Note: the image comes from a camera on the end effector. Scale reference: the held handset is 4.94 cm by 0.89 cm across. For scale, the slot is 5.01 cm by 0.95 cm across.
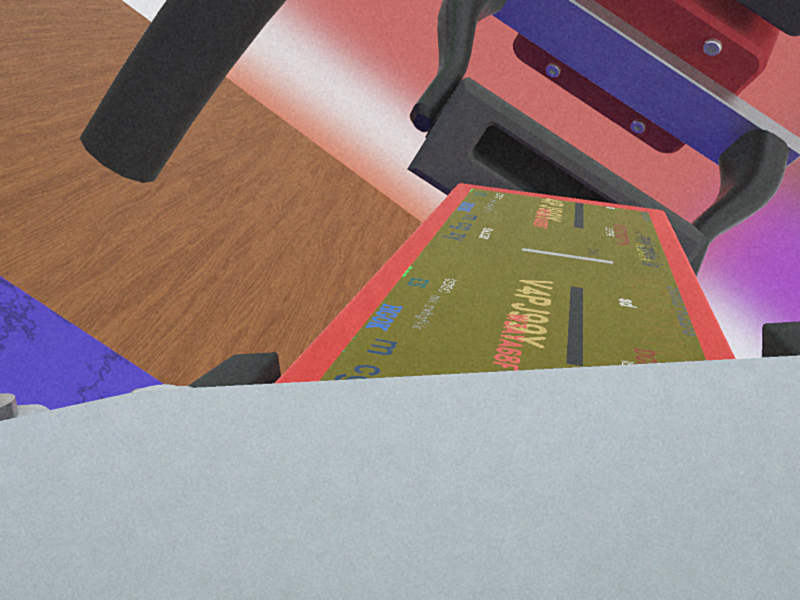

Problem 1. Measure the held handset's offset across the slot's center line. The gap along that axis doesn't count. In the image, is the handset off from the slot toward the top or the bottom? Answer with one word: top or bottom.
bottom
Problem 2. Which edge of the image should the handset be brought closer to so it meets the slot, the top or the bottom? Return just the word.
top
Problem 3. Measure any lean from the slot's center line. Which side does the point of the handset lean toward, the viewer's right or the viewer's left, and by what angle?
The viewer's right, 4.2°
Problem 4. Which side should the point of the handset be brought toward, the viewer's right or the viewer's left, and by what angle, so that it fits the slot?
The viewer's left, 4.2°
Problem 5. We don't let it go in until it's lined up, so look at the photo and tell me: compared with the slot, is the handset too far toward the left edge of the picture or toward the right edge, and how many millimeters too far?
Toward the left edge, 1.9 mm
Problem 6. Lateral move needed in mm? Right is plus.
1.9 mm
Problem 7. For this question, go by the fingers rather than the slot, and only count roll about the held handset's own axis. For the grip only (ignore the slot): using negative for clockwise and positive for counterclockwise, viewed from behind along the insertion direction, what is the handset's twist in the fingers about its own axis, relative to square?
-11.5°
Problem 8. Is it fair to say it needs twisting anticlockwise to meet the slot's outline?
No
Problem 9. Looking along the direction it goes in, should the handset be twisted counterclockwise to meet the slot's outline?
No.
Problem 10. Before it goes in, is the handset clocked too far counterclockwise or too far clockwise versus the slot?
counterclockwise
